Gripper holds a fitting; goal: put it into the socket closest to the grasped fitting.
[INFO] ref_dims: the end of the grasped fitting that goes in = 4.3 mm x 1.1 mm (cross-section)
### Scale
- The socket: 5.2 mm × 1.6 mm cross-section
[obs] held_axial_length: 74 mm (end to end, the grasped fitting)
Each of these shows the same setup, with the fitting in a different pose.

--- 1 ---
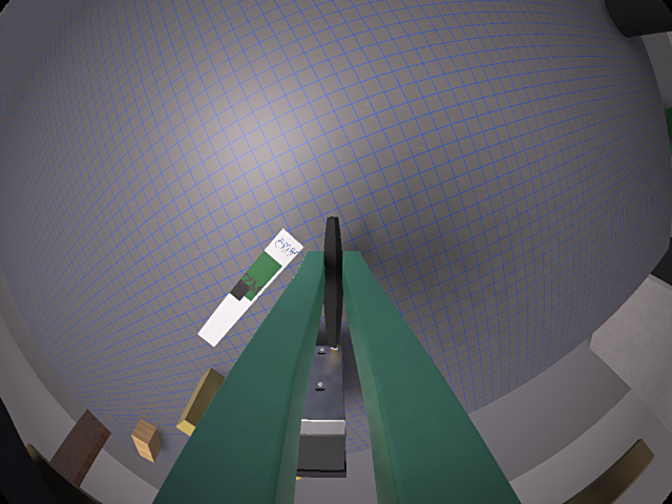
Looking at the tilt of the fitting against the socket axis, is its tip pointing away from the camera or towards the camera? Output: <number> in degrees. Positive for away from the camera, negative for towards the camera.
0
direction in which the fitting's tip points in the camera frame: [0.00, 0.95, 0.31]
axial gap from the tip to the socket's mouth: 1 mm

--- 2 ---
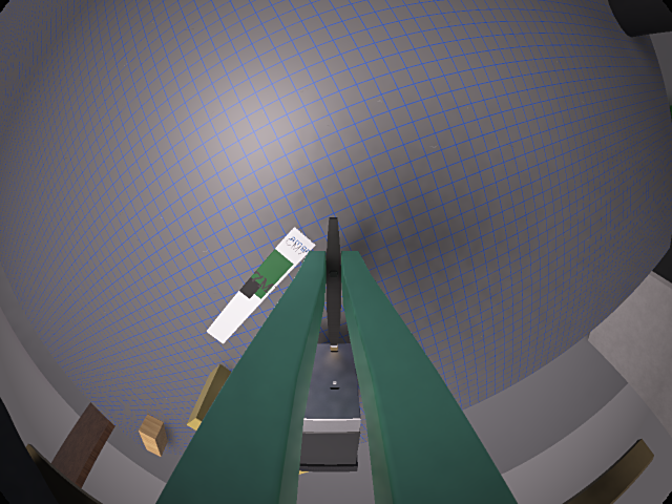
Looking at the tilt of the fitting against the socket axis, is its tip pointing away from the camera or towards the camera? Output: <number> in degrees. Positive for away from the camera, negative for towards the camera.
0
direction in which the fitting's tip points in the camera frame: [0.00, 0.94, 0.35]
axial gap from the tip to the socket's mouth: 1 mm

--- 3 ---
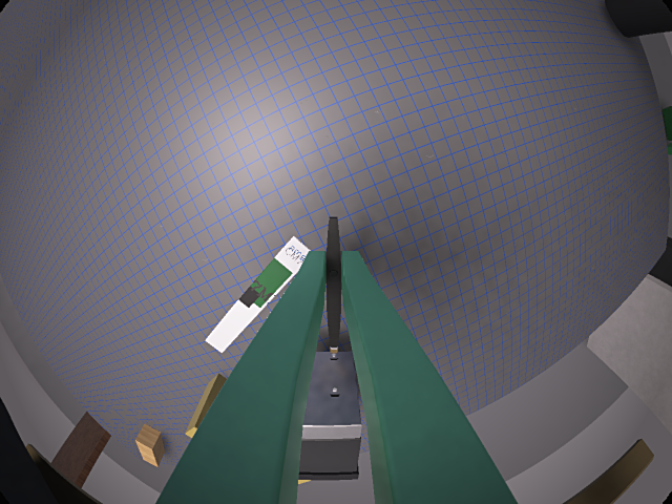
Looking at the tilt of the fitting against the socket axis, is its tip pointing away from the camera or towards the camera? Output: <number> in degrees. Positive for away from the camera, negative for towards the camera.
0
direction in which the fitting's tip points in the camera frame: [0.00, 0.95, 0.31]
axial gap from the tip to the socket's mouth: 5 mm
